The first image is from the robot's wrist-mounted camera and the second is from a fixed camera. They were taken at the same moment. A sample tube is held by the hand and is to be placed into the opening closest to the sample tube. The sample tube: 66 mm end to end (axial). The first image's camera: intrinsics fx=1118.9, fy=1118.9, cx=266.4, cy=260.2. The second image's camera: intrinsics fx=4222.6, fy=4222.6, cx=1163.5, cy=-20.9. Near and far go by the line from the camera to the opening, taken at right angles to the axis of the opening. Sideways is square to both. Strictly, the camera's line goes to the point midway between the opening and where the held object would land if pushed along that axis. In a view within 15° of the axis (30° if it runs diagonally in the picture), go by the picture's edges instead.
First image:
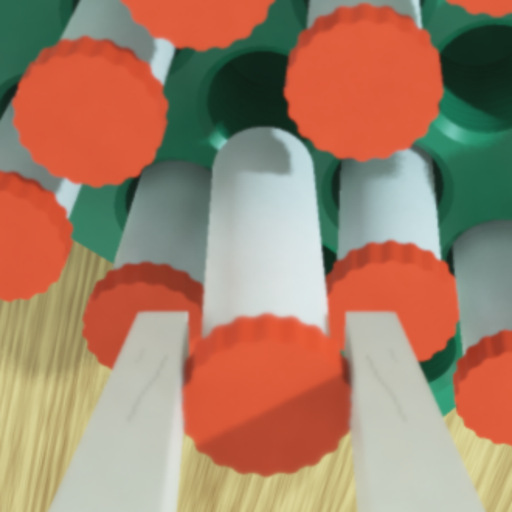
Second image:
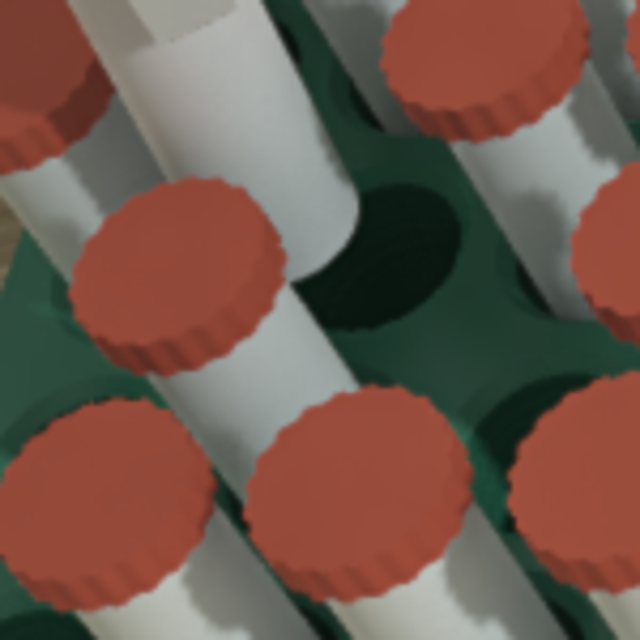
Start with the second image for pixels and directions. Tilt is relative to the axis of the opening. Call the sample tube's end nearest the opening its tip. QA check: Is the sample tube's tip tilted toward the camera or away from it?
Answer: The tip is tilted 5° away from the camera.
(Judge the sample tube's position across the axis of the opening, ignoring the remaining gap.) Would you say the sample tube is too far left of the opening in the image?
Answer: Yes
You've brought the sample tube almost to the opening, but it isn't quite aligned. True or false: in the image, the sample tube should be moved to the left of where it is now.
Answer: False
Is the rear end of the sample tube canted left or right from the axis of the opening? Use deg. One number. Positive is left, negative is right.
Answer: -4
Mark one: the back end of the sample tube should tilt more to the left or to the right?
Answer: left
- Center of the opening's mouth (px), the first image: (264, 109)
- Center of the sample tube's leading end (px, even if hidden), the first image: (263, 170)
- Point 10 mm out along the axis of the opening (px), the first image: (259, 136)
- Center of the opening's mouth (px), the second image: (369, 247)
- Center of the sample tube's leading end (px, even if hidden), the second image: (285, 226)
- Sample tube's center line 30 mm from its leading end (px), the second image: (200, 66)
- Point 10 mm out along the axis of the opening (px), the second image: (335, 196)
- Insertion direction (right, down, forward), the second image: [0.25, 0.64, 0.73]
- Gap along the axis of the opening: 10 mm
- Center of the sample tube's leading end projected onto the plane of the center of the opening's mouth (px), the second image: (321, 279)
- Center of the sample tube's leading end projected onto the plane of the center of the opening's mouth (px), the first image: (267, 140)
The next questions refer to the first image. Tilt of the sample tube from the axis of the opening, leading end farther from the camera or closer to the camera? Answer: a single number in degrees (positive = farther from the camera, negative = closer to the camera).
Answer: 5
